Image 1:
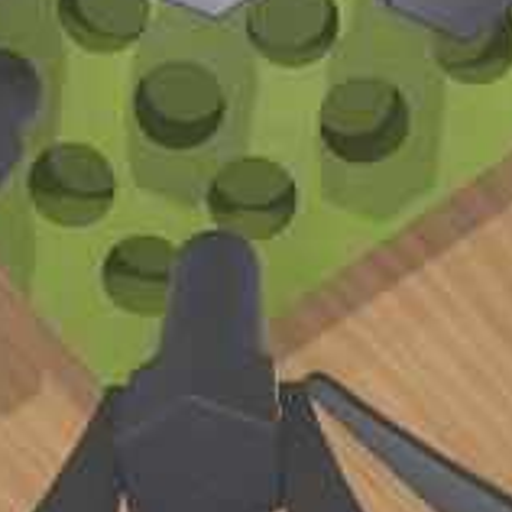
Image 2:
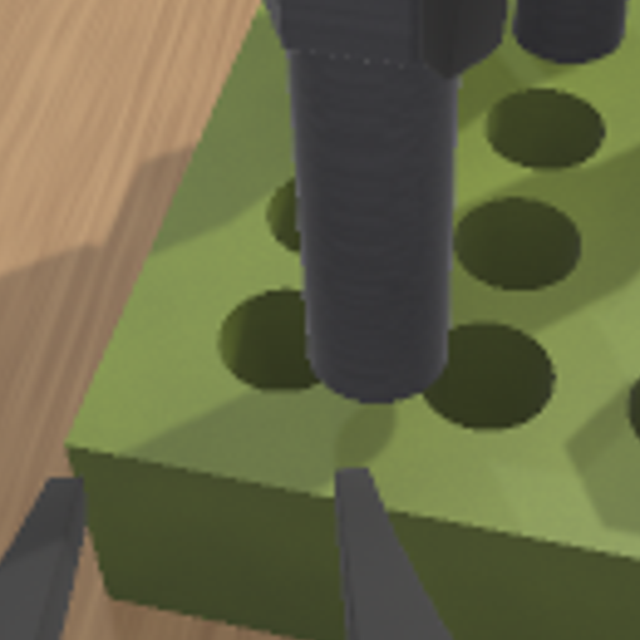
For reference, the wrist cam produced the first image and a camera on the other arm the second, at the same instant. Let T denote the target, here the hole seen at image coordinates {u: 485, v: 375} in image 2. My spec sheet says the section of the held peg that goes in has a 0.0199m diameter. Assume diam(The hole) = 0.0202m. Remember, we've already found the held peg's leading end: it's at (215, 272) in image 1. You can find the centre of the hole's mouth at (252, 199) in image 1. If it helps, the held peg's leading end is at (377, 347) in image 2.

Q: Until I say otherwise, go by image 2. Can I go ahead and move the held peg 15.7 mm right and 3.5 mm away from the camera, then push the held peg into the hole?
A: Yes. It's already straight, so go ahead.
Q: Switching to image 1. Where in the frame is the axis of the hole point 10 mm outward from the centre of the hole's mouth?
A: (252, 212)
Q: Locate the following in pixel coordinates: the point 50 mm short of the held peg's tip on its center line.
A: (208, 368)
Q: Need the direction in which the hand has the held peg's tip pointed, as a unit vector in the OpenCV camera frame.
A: [-0.02, -0.33, 0.94]
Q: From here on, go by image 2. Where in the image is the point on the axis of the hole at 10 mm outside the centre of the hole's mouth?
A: (489, 331)
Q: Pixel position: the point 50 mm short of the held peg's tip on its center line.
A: (373, 78)
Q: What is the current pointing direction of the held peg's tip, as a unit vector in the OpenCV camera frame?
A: [0.05, 0.65, 0.75]
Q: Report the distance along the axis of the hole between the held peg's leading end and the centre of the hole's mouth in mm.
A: 10.0 mm
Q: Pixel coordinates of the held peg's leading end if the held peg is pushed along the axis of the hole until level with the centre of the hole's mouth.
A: (378, 390)
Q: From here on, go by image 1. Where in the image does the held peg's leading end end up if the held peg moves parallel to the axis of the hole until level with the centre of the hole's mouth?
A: (217, 257)
